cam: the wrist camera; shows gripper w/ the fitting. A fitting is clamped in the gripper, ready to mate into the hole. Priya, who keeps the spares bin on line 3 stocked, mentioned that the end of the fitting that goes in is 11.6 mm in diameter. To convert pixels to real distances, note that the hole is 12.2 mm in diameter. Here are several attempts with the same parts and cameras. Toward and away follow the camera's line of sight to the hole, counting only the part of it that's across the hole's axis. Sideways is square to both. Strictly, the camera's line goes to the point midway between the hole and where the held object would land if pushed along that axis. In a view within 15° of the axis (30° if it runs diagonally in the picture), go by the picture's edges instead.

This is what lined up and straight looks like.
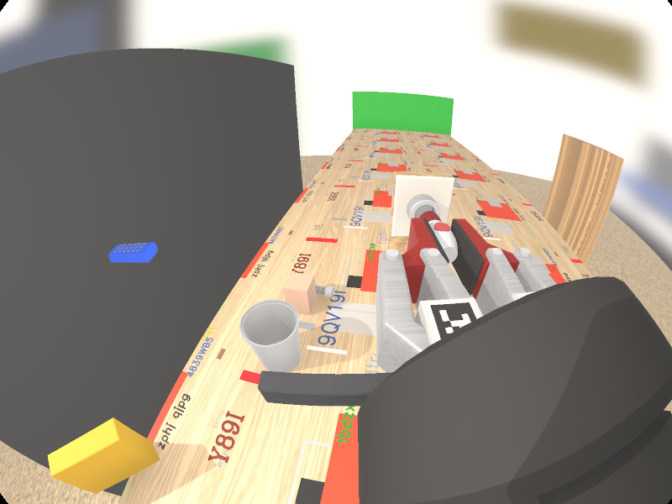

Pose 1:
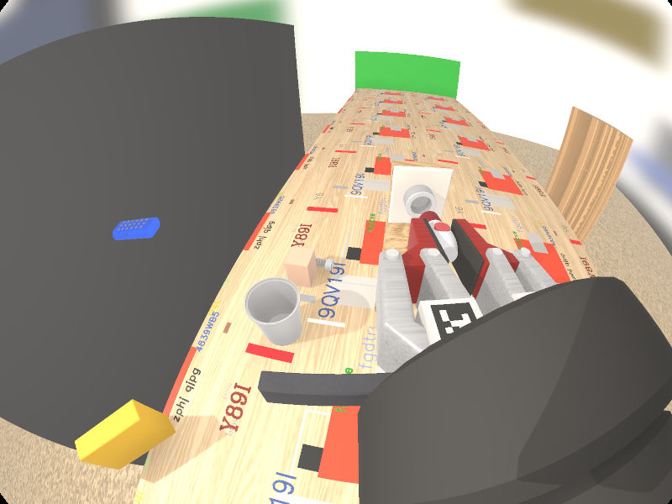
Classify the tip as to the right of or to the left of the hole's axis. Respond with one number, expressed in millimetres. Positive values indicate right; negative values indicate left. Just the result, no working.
0.7

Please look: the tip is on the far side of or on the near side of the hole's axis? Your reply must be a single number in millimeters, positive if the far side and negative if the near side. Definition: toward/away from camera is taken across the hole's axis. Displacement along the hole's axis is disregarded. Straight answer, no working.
2.0

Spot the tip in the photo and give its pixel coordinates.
[428, 220]

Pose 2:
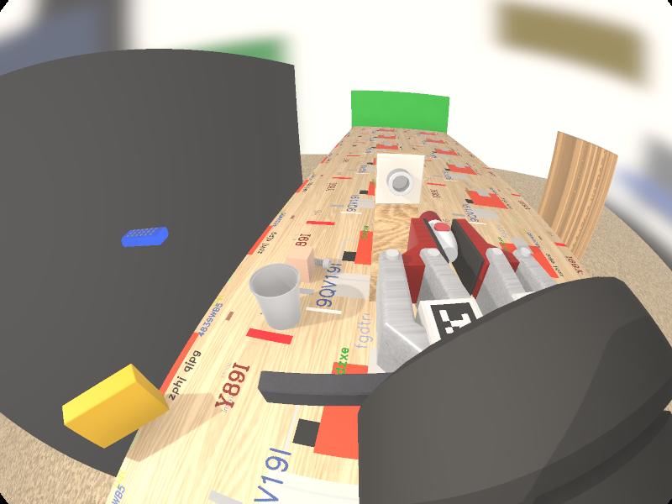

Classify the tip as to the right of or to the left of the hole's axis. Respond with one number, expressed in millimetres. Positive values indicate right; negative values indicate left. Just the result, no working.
3.3

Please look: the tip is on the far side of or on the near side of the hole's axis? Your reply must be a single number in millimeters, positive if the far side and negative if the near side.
3.8

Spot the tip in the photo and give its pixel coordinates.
[428, 219]

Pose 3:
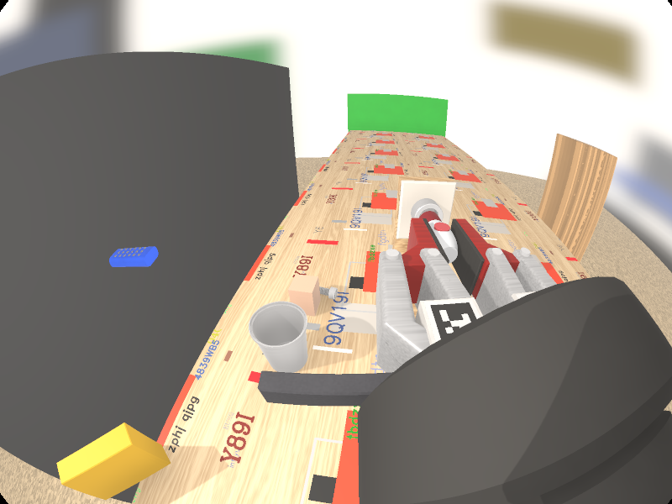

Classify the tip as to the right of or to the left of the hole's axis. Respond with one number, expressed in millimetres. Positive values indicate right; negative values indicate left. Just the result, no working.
-1.0

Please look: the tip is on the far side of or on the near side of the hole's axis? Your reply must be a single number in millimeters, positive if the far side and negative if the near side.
-7.0

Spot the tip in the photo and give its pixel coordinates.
[428, 220]

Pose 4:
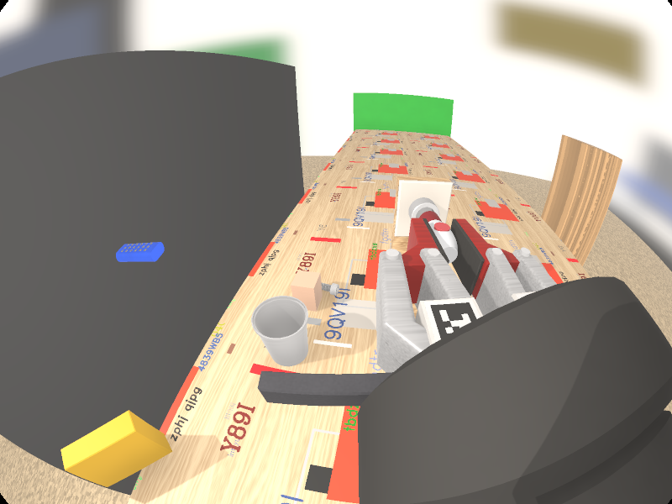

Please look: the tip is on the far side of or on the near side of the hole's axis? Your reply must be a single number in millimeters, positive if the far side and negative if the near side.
-8.2

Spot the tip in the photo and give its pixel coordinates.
[428, 220]

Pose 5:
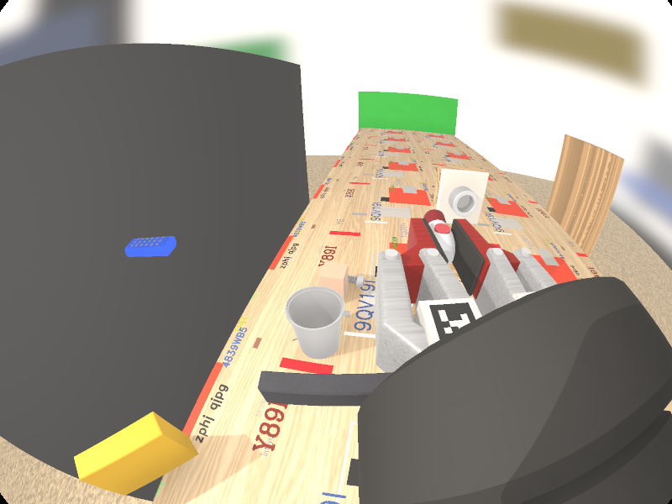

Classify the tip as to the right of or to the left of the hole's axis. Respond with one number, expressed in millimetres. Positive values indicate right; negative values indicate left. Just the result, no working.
-20.2

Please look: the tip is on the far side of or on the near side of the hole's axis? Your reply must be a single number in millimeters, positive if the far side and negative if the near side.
-21.6

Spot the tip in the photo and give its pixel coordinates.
[433, 218]

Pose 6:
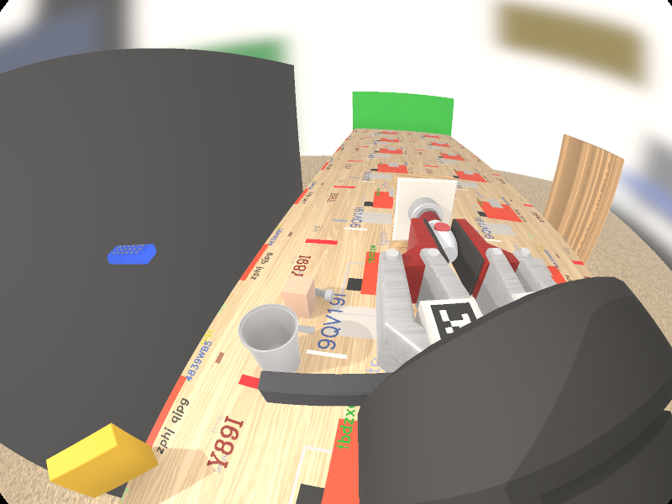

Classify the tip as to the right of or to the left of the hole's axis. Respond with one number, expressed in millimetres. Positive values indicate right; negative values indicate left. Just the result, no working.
0.0

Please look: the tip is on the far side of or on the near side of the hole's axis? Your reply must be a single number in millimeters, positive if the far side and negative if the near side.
-0.1

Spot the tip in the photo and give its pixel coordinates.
[428, 220]
